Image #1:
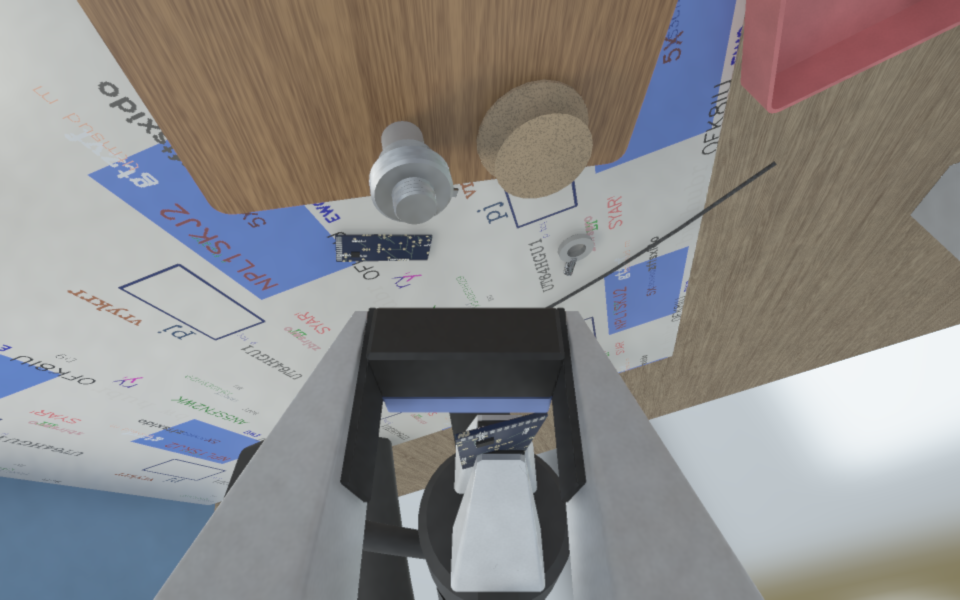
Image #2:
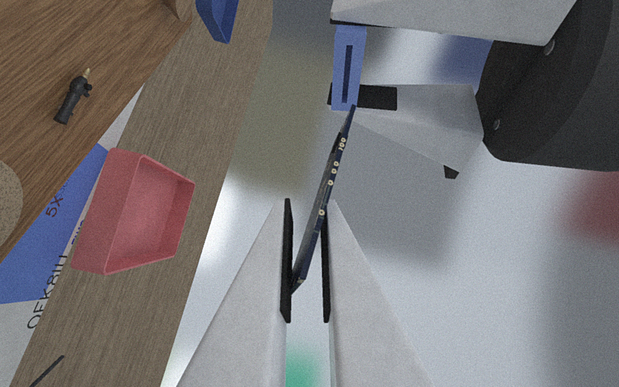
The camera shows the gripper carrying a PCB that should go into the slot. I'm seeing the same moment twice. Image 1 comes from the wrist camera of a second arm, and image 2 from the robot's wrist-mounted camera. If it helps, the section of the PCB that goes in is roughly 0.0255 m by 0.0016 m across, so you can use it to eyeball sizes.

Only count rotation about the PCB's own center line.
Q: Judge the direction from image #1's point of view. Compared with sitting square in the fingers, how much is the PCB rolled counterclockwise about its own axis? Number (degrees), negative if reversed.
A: 15
